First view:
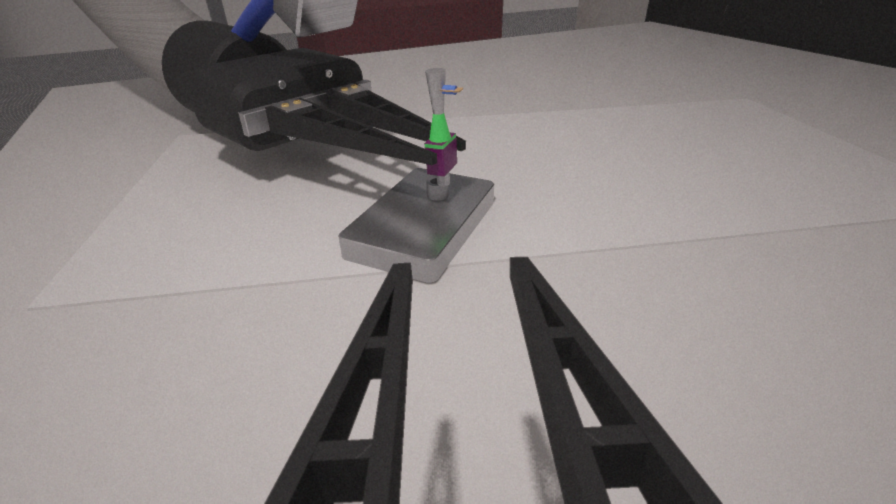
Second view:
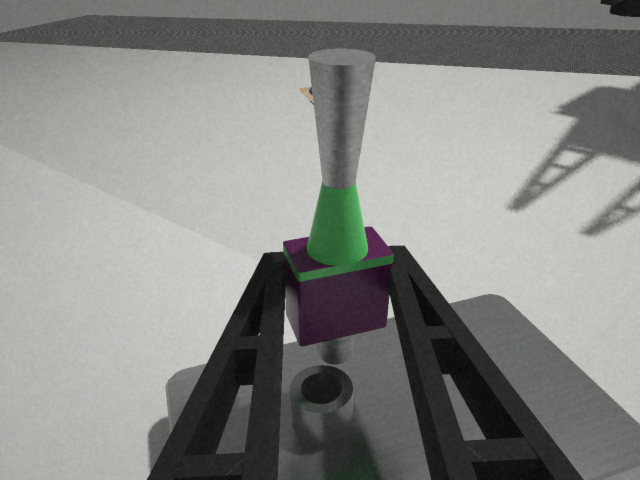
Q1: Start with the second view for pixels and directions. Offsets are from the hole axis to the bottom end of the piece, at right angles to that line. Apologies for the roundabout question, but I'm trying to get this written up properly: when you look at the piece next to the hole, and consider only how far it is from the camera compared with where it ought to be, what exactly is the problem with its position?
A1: It's too far from the camera
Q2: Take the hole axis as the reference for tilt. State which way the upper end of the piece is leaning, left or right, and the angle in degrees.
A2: Right, 2 degrees
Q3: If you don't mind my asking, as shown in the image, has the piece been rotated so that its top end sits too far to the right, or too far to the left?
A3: Its top end sits 2° too far to the right.
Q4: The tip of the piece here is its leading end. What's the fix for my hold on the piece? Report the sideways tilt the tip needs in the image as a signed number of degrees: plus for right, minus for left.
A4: 2°
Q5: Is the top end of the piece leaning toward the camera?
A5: Yes
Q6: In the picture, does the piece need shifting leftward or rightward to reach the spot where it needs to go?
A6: It needs shifting leftward.
